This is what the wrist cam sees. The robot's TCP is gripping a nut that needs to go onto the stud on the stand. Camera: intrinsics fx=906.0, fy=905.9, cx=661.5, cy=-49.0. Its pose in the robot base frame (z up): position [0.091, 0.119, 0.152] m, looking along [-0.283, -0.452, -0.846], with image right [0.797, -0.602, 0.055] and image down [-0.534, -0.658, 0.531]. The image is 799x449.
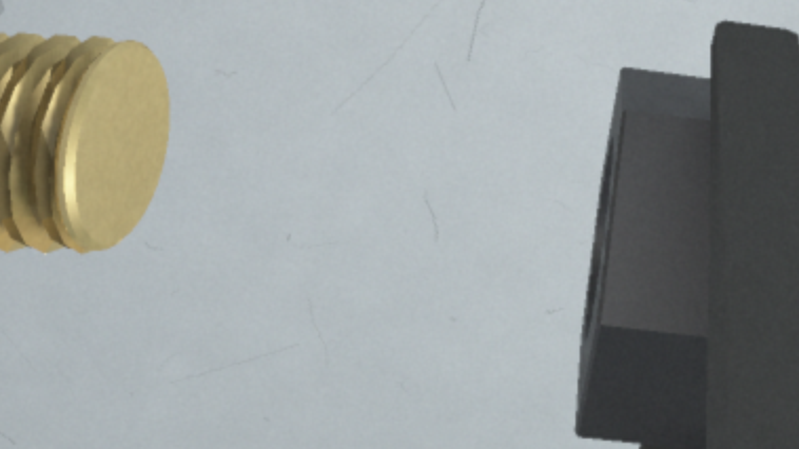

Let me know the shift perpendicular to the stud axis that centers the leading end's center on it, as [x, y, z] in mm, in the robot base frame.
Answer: [5.4, 5.8, -0.7]
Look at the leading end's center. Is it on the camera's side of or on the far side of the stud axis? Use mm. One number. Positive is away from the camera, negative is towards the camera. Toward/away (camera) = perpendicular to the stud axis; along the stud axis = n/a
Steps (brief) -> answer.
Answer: Leading end at (599, 235), stud at (127, 143)
Gap along the axis ≈ 35.9 mm
Pushed straight on, it lands at (144, 224)
Its miss has a component of 30.8 px away from the camera
Scale that way ≈ 5.77 px/mm
Offset = 30.8 / 5.77 = 5.3 mm
So: 5.3
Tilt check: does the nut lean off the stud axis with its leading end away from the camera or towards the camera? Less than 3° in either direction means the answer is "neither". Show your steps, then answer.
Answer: If it were straight, the nut would be seen about 93° from end-on
It's seen about 92° from end-on
Its rear end leans 93 - 92 = 1° towards the camera, so its leading end points away from the camera
So: neither
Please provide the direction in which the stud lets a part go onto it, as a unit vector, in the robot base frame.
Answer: [-0.73, 0.68, 0.00]
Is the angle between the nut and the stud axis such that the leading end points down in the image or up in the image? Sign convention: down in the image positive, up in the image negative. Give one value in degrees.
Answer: -5
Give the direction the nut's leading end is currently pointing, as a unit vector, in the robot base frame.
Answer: [-0.69, 0.72, -0.07]
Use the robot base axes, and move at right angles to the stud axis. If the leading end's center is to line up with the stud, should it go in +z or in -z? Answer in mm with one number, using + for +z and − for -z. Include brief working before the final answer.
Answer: Move down in the image ≈ -6.0 mm, along [-0.46, -0.50, 0.73]
Move away from the camera ≈ -5.3 mm, along [-0.50, -0.54, -0.68]
z: -6.0 × 0.73 + -5.3 × -0.68 = -0.8 mm
So: -0.8
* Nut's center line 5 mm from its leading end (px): (658, 243)
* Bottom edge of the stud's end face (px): (109, 244)
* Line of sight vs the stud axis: 66°
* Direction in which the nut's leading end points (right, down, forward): [-0.99, -0.14, -0.07]
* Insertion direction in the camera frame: [-0.99, -0.06, -0.10]
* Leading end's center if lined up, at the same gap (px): (605, 159)
